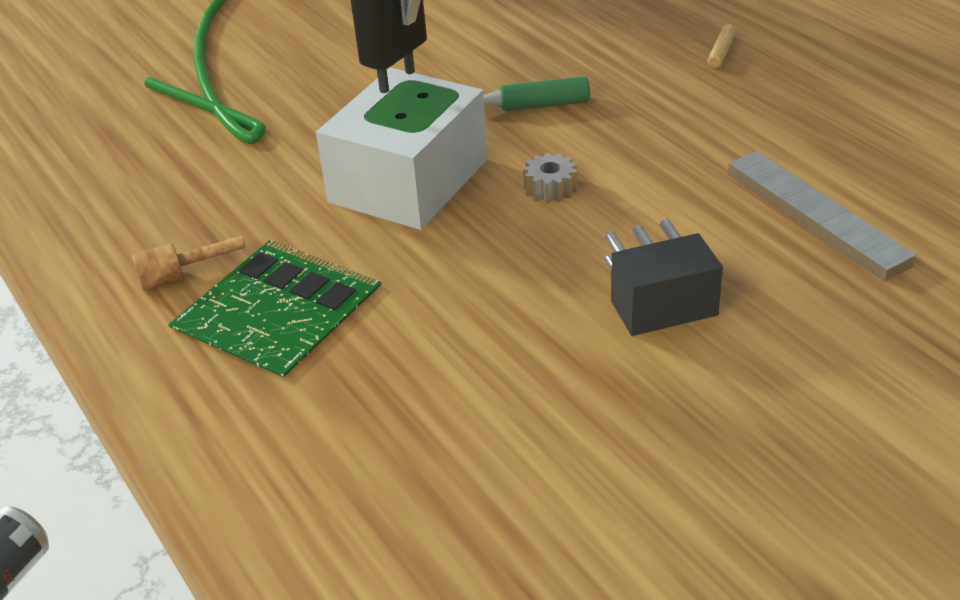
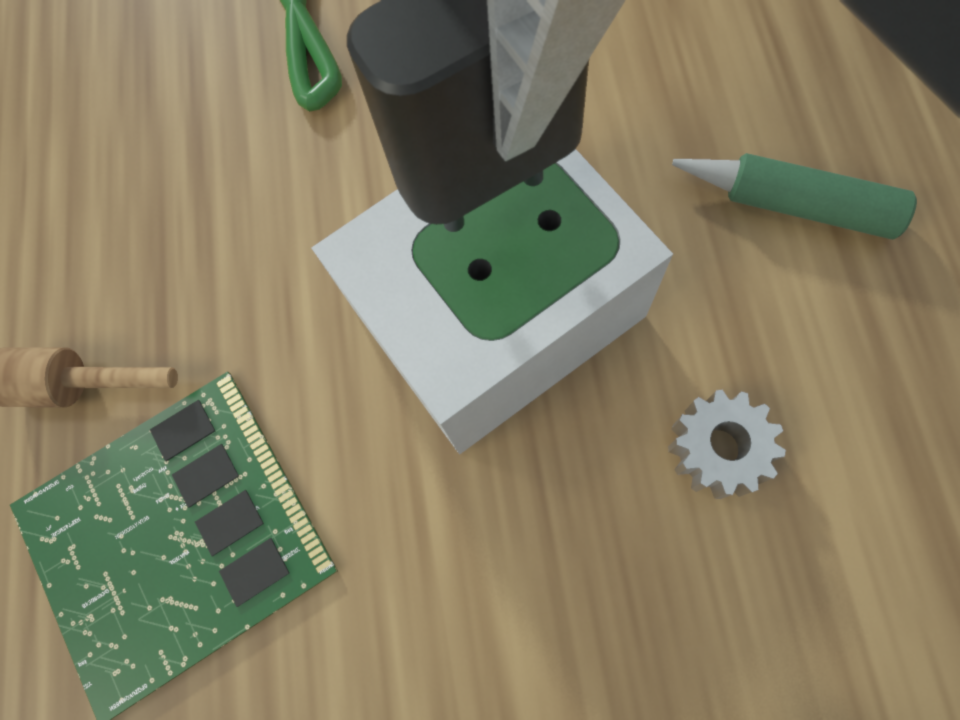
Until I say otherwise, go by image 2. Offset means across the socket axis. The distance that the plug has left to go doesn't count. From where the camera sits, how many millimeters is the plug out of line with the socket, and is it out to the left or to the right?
3.6 mm, to the left
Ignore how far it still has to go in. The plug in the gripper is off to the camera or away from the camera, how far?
Away from the camera, 4.9 mm.
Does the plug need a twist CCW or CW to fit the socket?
It needs a 5° twist CCW.
